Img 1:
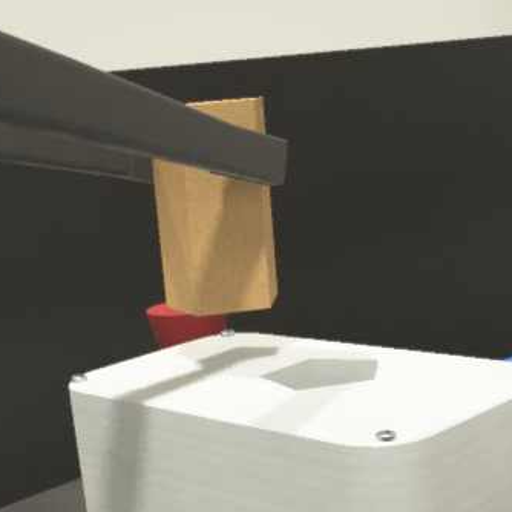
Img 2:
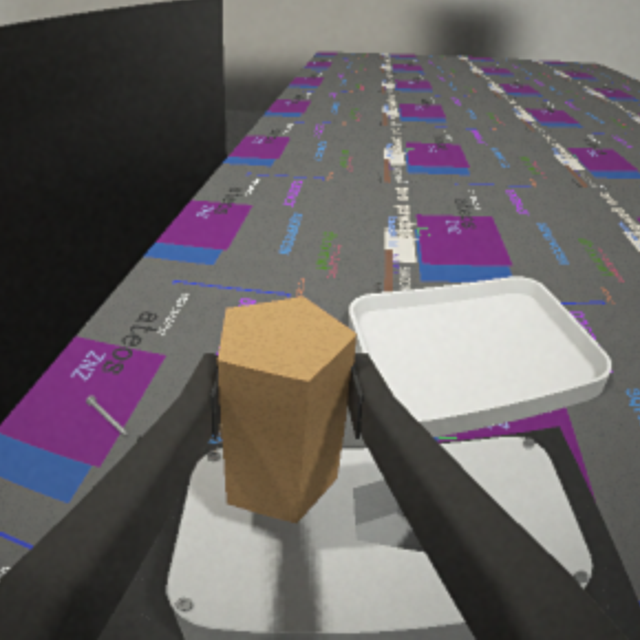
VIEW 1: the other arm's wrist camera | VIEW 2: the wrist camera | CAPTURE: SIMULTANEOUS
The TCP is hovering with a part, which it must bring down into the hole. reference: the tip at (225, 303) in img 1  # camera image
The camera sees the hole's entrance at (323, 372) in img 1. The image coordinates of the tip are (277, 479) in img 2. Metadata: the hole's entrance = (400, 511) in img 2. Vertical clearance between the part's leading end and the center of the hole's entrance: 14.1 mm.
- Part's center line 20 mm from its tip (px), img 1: (218, 225)
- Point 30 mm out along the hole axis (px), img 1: (311, 246)
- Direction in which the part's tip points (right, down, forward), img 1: [0.09, 0.97, 0.25]
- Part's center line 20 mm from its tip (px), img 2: (279, 430)
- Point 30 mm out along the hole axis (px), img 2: (417, 445)
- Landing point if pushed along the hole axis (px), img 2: (277, 507)
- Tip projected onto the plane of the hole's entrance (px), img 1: (231, 357)
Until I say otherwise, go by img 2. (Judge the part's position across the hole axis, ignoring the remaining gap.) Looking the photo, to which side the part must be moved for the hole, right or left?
Right
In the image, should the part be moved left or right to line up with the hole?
Right
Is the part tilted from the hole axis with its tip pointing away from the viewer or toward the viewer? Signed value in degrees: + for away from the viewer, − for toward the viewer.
-1
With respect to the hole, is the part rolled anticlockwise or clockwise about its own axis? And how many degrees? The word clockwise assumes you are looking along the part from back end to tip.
2 degrees anticlockwise
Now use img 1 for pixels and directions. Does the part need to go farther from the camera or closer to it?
Closer to the camera, by 25.2 mm.
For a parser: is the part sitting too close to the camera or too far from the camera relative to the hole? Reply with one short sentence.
It is too far from the camera.
